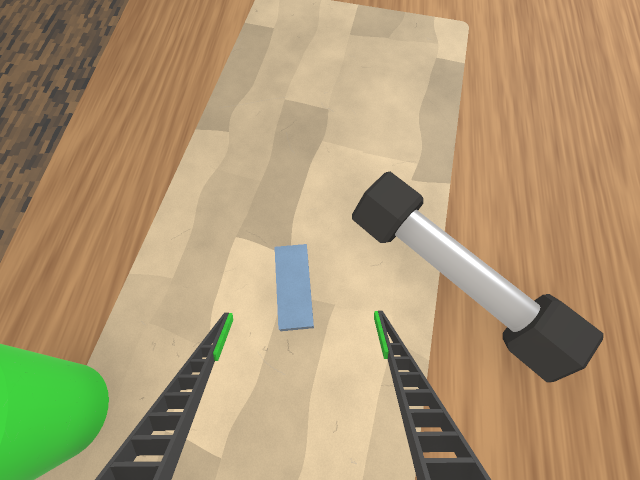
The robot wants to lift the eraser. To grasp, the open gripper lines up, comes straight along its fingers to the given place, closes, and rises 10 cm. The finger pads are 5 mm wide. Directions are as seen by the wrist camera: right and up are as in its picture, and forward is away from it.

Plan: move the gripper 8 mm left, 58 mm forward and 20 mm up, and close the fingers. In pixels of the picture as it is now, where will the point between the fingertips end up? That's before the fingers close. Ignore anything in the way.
(296, 270)

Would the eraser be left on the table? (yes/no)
no
